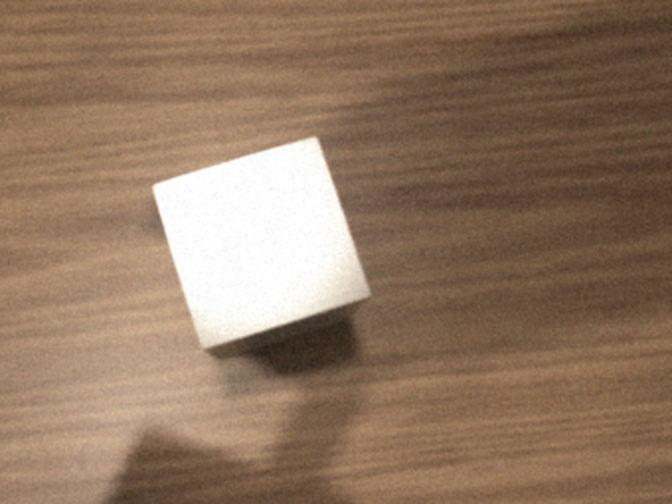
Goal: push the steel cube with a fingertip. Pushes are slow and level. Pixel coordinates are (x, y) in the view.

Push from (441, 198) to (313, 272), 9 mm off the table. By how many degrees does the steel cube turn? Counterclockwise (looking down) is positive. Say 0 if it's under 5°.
-16
